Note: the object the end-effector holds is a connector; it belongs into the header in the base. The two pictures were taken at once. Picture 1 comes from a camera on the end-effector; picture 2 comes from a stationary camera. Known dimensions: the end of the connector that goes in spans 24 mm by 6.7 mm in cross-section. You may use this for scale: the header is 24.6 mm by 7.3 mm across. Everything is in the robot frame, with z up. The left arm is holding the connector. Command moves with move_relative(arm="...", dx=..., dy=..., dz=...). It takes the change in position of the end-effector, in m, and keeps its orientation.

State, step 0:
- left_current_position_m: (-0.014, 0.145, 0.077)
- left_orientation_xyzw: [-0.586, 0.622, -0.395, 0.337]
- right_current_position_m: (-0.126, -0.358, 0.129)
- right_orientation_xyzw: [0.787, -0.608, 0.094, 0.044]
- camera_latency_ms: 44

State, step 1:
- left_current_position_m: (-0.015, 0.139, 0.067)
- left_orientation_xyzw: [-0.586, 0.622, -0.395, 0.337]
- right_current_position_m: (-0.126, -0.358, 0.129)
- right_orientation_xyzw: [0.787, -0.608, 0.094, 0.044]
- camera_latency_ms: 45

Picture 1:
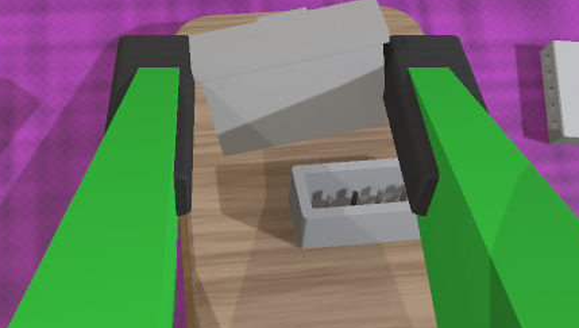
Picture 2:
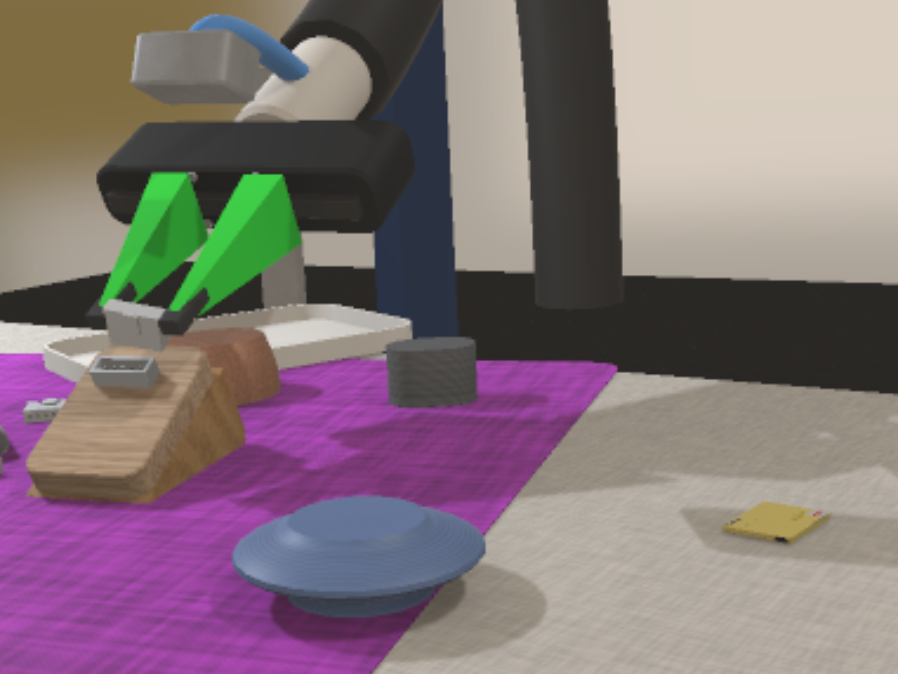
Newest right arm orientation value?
[0.787, -0.608, 0.094, 0.044]

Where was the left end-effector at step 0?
(-0.014, 0.145, 0.077)

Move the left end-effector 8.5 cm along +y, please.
move_relative(arm="left", dx=0.000, dy=0.085, dz=0.000)
